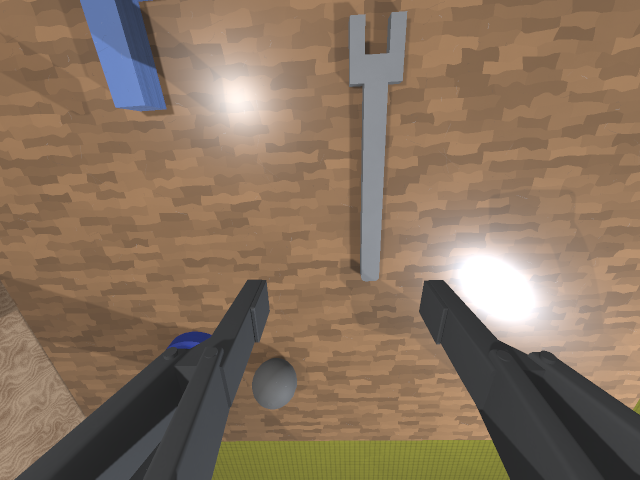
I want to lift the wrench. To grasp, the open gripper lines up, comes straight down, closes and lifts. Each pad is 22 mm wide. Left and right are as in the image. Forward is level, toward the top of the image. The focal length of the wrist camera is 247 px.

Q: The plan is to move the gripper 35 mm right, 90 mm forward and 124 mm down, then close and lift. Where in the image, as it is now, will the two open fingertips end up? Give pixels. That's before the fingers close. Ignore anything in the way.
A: (328, 133) and (427, 132)

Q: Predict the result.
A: It's held firmly, and lifts cleanly.

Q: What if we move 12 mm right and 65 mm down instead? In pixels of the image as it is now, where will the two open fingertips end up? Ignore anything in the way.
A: (300, 250) and (408, 249)

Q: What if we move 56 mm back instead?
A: (274, 365) and (408, 366)
